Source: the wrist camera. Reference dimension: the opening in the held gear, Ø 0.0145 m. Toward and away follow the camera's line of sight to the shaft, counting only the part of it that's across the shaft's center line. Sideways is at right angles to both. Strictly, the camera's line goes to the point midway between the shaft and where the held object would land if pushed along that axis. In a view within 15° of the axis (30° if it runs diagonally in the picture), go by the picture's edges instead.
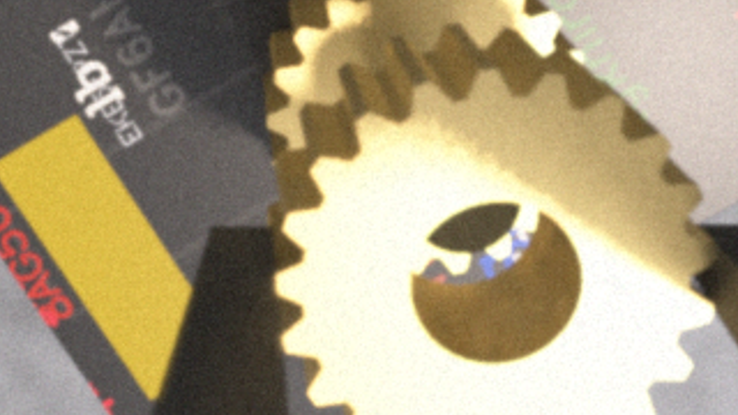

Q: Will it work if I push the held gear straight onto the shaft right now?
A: Yes. It's lined up and straight, so slide it straight on.
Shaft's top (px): (464, 199)
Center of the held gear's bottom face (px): (460, 212)
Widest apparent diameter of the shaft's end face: 118 px
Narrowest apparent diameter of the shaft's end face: 110 px
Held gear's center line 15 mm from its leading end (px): (489, 270)
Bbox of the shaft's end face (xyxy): [406, 144, 522, 254]
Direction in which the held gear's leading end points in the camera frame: [-0.01, -0.21, 0.98]
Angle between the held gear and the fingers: 2°
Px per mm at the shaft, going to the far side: 9.8
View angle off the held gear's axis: 21°
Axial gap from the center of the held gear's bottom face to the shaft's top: 2.5 mm
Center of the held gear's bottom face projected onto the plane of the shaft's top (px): (456, 203)
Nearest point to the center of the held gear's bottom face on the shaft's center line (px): (468, 208)
